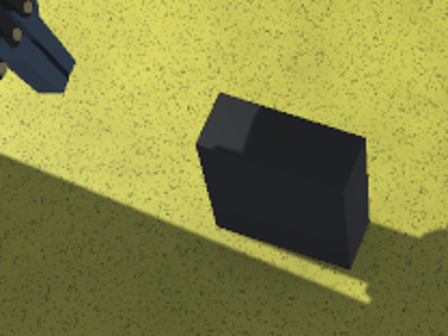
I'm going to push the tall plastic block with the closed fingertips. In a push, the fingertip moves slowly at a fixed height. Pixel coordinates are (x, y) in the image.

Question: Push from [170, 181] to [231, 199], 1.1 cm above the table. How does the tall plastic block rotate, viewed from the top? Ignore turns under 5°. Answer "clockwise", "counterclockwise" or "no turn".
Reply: no turn
